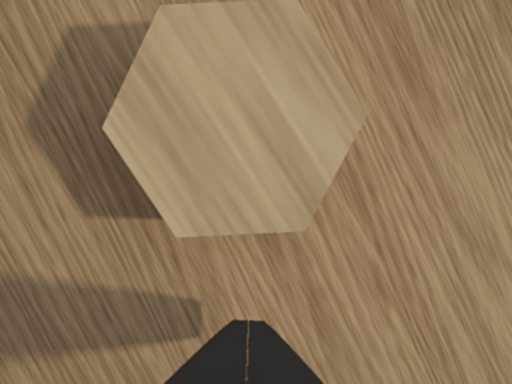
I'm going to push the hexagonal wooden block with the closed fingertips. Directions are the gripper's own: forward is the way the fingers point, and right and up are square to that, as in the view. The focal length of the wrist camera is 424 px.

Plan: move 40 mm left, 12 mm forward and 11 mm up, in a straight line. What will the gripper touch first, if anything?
Nothing

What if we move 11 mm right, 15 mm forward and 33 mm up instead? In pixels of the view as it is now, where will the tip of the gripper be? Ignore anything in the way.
(279, 239)

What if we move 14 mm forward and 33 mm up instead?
(251, 238)

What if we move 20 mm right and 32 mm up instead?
(310, 250)
